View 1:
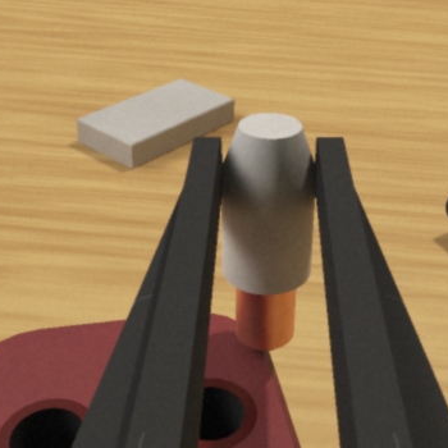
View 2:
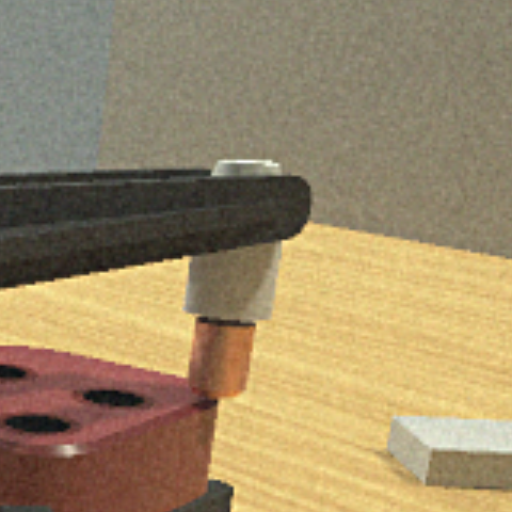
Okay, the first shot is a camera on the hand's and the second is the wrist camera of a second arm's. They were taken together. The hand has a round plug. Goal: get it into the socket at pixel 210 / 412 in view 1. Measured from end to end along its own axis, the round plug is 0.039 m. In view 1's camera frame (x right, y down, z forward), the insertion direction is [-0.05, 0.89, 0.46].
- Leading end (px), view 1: [264, 337]
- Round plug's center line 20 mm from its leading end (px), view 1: [267, 236]
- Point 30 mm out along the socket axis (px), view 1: [214, 247]
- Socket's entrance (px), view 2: [113, 398]
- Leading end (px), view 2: [214, 394]
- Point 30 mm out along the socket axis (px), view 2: [134, 220]
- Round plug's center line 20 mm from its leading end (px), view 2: [232, 277]
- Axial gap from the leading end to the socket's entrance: 0.6 mm
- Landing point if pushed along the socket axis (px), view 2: [214, 397]
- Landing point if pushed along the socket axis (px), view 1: [264, 340]

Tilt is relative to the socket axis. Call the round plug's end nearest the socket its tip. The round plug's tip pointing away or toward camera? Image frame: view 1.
toward

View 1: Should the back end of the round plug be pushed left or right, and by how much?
Right, 2°

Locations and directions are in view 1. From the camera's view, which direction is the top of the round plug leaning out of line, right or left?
Left

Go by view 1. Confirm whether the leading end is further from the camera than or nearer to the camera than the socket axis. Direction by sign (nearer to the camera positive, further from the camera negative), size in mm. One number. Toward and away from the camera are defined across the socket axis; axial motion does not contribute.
-16.1

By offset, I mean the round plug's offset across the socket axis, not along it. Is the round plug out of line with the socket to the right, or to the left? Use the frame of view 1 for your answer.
right
